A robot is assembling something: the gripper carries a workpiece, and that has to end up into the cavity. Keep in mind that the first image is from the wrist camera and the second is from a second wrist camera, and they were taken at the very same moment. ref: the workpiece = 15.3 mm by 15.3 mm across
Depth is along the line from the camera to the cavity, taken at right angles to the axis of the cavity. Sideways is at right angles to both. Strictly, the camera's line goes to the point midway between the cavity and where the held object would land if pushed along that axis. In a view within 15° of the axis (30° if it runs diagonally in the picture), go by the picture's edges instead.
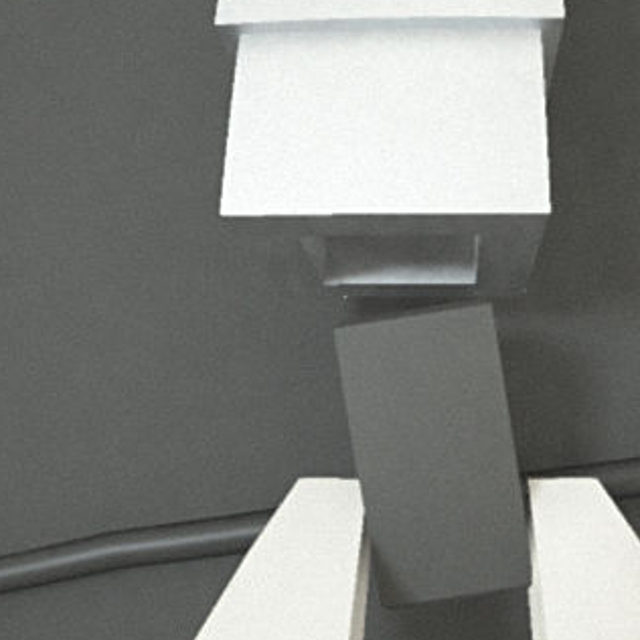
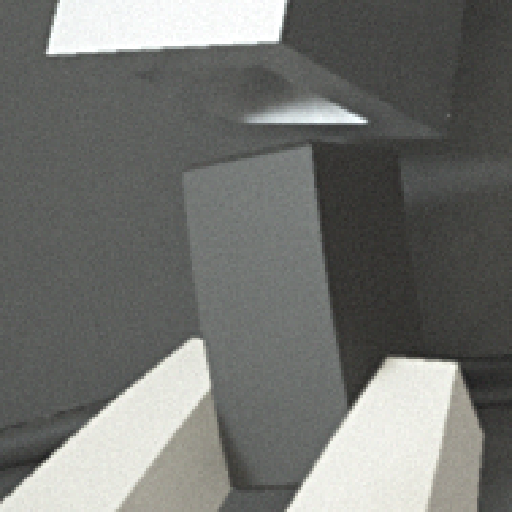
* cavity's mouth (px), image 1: (394, 261)
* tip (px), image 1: (413, 312)
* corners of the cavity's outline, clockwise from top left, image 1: (297, 235), (479, 234), (475, 283), (324, 284)
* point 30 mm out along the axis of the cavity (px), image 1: (390, 569)
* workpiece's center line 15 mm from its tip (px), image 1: (435, 453)
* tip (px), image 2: (291, 155)
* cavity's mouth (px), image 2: (249, 97)
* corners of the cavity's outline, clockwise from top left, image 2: (129, 72), (264, 66), (366, 121), (236, 123)
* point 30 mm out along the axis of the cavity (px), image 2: (213, 440)
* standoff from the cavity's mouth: 4 mm
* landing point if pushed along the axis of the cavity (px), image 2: (297, 114)
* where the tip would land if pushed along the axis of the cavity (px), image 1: (413, 277)
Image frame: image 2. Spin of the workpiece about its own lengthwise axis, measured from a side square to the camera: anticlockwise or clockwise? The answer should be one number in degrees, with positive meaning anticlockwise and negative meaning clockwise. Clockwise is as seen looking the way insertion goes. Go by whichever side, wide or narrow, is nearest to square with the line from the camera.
36
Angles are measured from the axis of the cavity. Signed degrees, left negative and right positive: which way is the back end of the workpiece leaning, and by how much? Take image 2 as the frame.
+14°
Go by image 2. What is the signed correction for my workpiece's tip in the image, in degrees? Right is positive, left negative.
14°
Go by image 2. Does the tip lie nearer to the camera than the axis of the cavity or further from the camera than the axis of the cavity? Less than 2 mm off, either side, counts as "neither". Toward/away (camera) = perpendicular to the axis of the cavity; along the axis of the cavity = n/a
further
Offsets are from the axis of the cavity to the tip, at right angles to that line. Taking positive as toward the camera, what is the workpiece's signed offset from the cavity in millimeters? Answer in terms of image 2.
-3 mm
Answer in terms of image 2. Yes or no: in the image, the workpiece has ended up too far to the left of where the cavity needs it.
No
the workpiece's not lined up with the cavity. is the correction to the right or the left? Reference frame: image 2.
to the left
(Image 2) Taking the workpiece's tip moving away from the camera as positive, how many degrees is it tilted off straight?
-3°
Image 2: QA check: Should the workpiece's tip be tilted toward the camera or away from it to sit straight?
The tip should be tilted 3° away from the camera.
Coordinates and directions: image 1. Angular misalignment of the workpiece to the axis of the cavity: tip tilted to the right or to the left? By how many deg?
10° left
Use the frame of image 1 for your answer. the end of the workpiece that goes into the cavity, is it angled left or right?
left
